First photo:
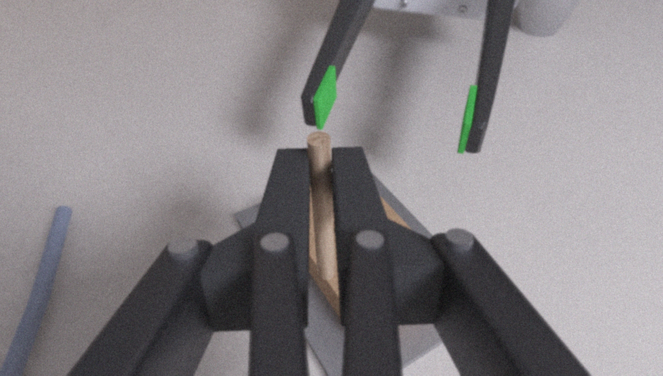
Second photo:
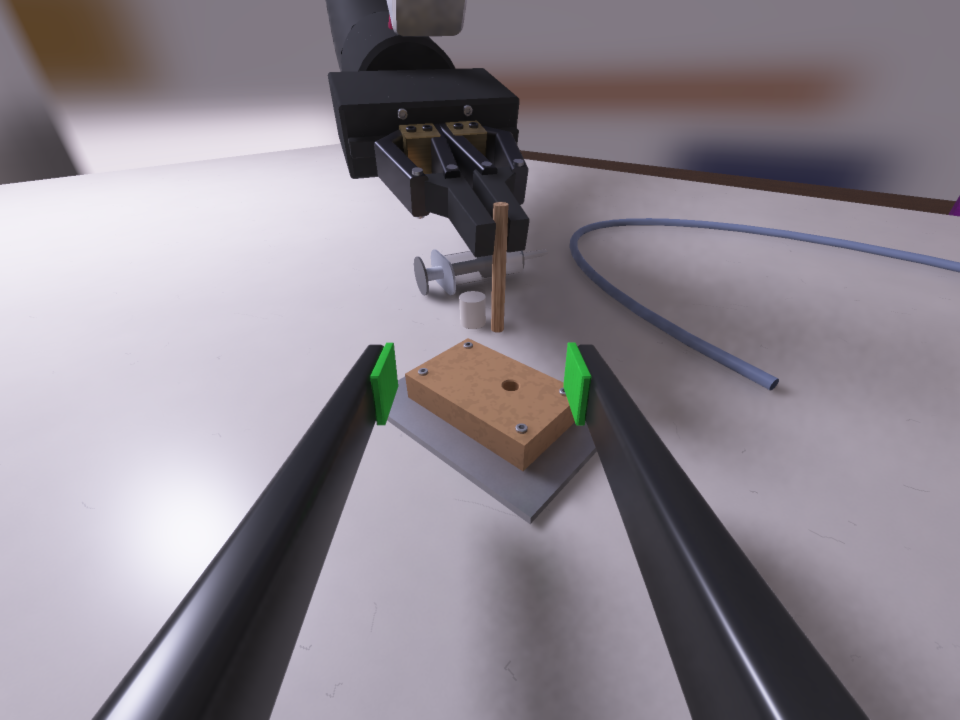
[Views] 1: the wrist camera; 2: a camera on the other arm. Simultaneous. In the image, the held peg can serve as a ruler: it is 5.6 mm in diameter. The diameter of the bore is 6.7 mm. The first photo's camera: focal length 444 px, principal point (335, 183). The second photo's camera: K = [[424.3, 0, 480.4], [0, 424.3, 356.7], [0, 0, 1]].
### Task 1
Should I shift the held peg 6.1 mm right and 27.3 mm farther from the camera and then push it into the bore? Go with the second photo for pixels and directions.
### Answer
Not yet. That move goes the wrong way. Shift the held peg 6.1 mm right and 27.3 mm closer to the camera. Then slide it straight in.
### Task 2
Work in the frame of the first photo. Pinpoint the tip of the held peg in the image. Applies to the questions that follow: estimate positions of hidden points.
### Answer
(326, 272)
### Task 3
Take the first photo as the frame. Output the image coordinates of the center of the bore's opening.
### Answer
(336, 225)
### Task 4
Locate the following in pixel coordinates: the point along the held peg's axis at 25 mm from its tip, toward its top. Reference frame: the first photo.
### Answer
(323, 220)
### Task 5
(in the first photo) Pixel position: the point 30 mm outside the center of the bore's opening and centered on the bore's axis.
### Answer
(336, 167)
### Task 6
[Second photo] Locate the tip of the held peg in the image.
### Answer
(497, 329)
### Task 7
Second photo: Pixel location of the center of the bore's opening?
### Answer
(510, 385)
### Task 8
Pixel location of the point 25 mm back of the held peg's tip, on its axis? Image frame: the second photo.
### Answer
(498, 276)
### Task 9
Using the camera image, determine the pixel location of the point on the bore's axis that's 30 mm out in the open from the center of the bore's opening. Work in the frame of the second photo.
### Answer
(512, 319)
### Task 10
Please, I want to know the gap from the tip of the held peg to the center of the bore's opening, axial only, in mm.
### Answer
10.2
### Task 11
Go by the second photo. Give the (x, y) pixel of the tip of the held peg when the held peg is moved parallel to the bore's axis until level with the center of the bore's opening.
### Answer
(497, 348)
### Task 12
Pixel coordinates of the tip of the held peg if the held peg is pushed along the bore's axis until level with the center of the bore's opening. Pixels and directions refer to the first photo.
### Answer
(326, 289)
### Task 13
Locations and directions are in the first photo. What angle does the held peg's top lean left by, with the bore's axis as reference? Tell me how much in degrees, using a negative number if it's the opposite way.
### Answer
1
